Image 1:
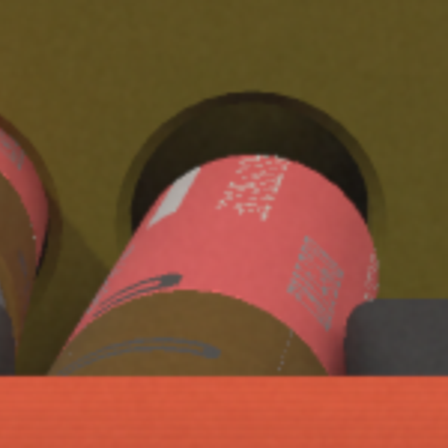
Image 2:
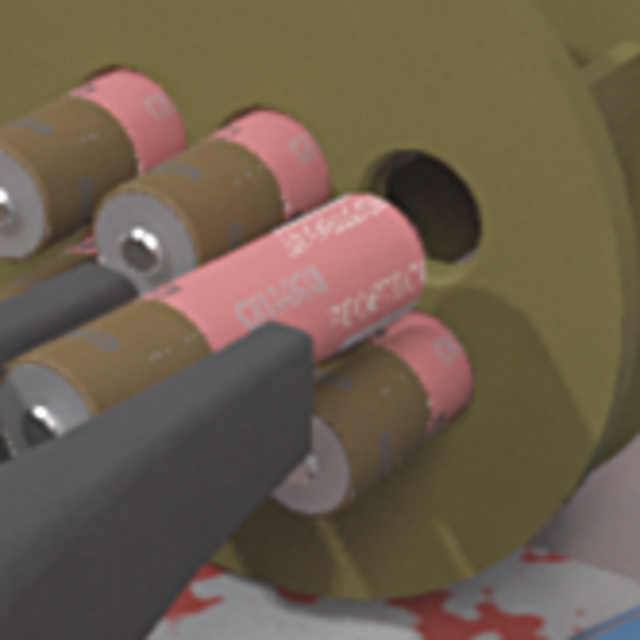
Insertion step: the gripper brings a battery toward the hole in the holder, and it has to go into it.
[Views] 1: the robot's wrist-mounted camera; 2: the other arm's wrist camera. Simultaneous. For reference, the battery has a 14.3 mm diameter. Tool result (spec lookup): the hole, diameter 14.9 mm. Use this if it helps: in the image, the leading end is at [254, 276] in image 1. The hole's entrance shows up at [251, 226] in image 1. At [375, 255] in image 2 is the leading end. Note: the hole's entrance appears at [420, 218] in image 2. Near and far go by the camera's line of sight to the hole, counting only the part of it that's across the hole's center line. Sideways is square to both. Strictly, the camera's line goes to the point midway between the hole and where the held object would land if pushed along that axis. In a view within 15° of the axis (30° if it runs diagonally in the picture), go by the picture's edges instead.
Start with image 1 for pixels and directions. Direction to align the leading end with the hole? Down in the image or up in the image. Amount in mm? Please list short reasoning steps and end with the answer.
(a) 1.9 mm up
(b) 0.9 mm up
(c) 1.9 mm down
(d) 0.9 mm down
Leading end at [254, 276], hole at [251, 226]
Gap along the axis ≈ 9.6 mm
Pushed straight in, it lands at [250, 240]
Its miss has a component of 14.1 px down in the image
Scale that way ≈ 16.03 px/mm
Offset = 14.1 / 16.03 = 0.9 mm
Final answer: b
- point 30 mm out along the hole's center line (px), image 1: [266, 351]
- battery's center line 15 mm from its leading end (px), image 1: [229, 340]
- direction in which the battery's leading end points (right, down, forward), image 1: [0.12, -0.28, 0.95]
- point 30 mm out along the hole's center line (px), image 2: [272, 319]
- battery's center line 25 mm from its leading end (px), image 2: [223, 335]
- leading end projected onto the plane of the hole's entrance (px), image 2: [419, 225]
